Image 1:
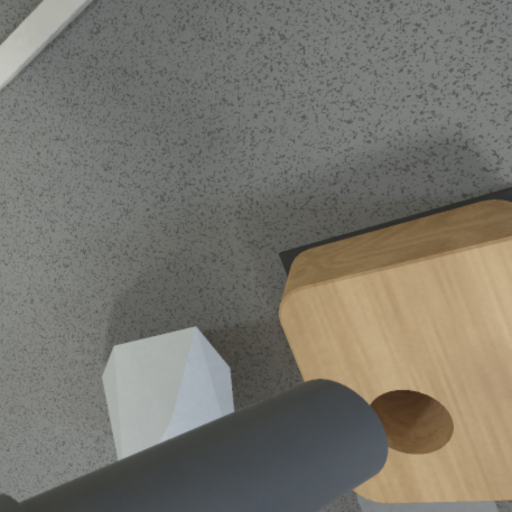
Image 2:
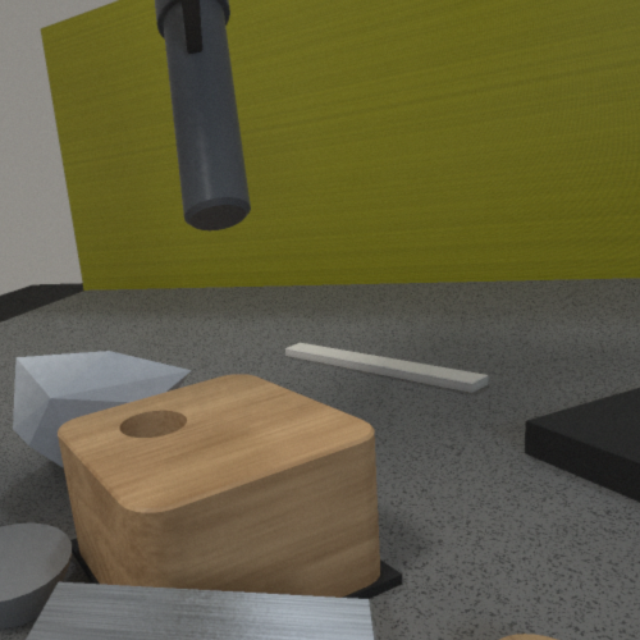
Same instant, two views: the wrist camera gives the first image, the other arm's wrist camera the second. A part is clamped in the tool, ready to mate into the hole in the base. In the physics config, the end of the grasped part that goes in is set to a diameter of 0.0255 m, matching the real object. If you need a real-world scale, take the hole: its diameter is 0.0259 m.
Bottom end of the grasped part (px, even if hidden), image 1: x=339, y=426
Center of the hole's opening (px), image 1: x=408, y=422
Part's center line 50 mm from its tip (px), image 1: x=199, y=498
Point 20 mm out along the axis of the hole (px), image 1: x=414, y=454
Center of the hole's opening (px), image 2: x=153, y=423
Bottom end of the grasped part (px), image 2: x=217, y=218
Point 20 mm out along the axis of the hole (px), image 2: x=145, y=374
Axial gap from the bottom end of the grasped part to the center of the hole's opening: 70.3 mm
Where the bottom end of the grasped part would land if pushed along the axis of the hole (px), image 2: x=235, y=389
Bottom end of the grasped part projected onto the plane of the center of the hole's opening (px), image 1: x=340, y=321
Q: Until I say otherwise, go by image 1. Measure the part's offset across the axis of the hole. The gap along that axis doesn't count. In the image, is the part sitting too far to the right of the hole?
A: No
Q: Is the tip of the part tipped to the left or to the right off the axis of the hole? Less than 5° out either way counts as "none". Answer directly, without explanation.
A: Right
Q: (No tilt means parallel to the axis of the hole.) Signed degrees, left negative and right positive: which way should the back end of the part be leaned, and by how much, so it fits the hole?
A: +29°
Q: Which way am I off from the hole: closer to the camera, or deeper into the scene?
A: Closer to the camera.
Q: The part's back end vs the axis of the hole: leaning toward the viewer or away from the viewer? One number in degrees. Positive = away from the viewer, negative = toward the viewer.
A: -9
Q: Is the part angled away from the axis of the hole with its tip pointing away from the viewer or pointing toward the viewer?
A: Away
